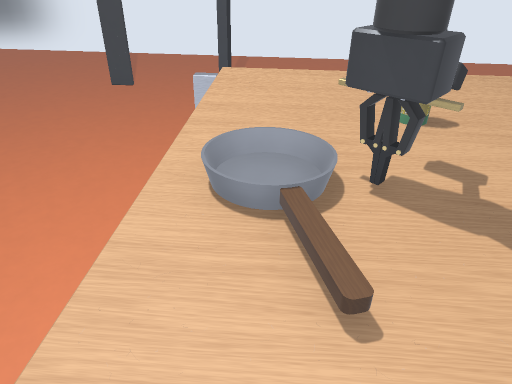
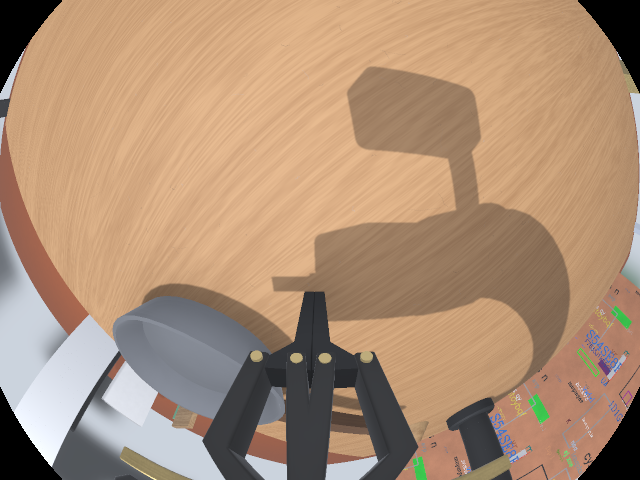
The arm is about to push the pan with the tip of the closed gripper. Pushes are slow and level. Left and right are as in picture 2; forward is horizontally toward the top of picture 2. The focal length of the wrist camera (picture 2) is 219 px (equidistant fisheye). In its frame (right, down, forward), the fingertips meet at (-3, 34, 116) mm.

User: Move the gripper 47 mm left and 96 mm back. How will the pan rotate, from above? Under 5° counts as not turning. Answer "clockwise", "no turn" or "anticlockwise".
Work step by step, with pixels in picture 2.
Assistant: The push goes from (314, 302) to (261, 383).
In picture 2, it goes mostly down.
The center of mass is at (213, 372). Projected to the push's height, it's at (215, 367).
The push's line passes right of the center of mass.
Pushing down, right of the center of mass, turns it clockwise.
Answer: clockwise

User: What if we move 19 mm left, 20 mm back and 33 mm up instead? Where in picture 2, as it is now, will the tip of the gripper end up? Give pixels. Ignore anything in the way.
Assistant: (276, 370)
